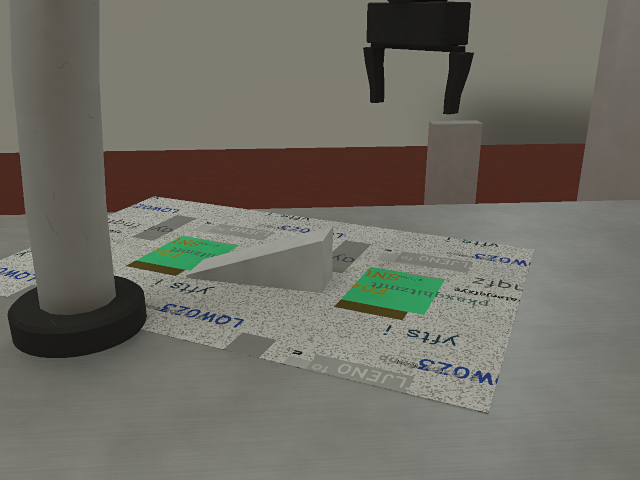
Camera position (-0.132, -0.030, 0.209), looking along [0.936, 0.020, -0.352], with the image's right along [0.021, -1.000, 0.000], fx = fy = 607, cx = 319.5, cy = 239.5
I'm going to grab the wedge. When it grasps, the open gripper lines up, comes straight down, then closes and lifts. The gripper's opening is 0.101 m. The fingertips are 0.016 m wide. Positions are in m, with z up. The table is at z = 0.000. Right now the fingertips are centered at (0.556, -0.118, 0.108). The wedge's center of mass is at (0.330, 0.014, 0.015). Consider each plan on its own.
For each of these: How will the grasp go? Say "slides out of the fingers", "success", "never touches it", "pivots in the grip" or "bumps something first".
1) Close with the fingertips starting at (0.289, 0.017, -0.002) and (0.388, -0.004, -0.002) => bumps something first
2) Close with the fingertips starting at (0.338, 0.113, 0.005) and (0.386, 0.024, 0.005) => slides out of the fingers
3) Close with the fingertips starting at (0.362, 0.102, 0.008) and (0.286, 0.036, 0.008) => slides out of the fingers
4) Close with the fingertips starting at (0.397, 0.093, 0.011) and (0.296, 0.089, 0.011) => never touches it
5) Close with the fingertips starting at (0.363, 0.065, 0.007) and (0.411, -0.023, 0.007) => bumps something first
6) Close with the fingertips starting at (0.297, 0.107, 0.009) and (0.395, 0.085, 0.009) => never touches it
